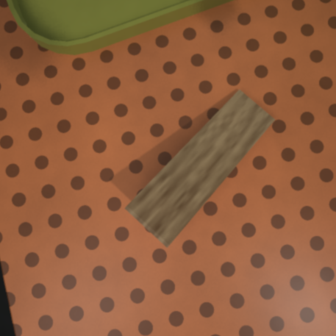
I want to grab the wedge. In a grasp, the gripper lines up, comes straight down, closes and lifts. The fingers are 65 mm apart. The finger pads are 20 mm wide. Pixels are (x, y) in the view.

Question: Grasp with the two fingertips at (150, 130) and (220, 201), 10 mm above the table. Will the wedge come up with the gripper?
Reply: Yes.
